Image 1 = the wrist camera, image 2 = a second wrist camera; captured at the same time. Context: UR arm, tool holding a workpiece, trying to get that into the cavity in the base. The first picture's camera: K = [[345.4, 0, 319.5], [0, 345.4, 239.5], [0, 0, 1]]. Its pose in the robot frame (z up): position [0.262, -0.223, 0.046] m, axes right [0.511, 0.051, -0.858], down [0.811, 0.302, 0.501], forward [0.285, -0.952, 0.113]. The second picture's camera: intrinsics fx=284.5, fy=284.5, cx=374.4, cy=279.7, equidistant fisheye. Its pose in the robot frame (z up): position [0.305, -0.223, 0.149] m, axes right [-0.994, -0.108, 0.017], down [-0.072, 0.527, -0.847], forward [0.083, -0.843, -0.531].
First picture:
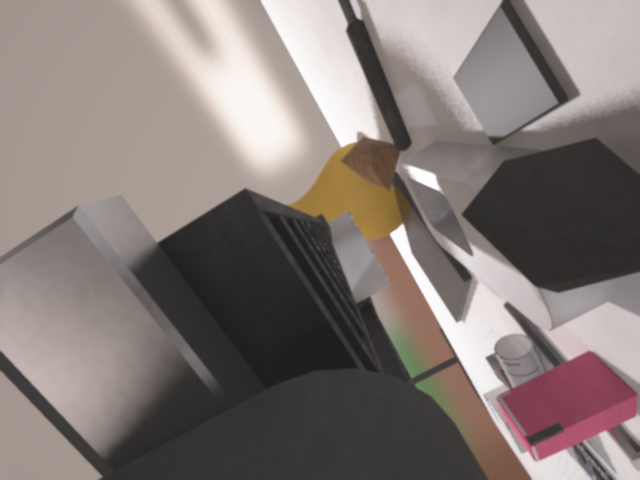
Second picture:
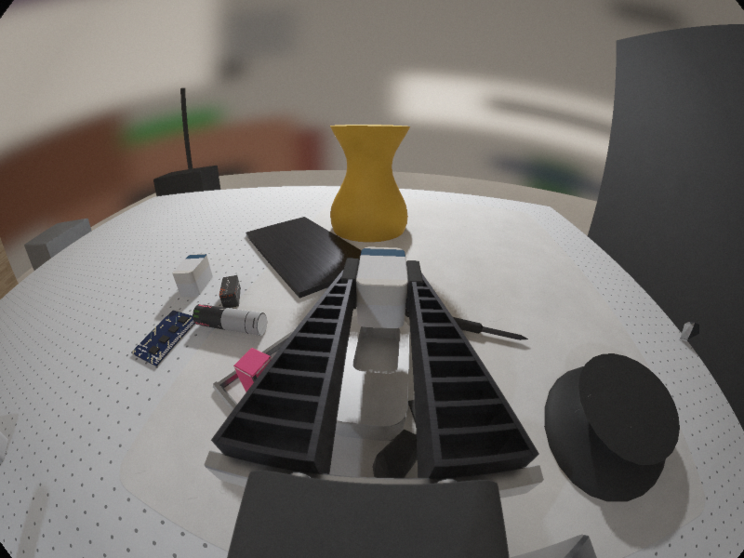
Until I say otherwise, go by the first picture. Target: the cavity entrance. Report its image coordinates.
[436, 213]
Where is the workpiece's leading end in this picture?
[367, 243]
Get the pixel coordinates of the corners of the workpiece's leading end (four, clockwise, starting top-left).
[348, 210], [359, 229], [392, 286], [373, 254]
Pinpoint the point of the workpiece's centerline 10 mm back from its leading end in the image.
[346, 255]
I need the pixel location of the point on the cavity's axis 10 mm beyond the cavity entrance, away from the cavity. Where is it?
[414, 226]
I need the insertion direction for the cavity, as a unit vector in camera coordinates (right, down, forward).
[0.86, -0.50, -0.11]
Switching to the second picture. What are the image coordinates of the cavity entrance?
[377, 346]
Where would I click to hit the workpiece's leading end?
[381, 304]
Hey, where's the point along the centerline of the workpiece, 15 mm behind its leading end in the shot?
[382, 283]
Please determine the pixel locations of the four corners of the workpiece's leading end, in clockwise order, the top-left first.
[363, 284], [400, 286], [403, 328], [357, 326]
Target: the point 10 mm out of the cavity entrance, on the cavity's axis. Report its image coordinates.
[378, 335]
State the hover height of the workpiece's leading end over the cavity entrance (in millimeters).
29 mm
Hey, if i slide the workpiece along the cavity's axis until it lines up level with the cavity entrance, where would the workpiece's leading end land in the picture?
[379, 339]
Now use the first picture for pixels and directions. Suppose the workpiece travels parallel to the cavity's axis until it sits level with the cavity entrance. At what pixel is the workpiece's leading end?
[430, 208]
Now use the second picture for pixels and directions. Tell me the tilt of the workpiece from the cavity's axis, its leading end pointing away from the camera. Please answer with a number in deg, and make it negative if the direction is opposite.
0
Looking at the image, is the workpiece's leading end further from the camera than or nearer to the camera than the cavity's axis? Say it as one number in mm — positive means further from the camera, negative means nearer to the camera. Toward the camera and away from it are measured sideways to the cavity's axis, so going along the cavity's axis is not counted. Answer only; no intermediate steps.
+6
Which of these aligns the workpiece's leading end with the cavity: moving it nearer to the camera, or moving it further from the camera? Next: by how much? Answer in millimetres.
nearer, 6 mm
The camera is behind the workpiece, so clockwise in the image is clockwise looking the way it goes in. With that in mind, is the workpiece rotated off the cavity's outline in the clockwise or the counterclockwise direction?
It's rotated off in the counterclockwise direction.
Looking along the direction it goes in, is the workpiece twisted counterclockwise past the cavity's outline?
Yes.
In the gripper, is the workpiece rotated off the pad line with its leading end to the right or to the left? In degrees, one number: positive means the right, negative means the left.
0
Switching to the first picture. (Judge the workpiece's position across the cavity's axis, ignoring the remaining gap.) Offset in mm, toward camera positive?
-6 mm
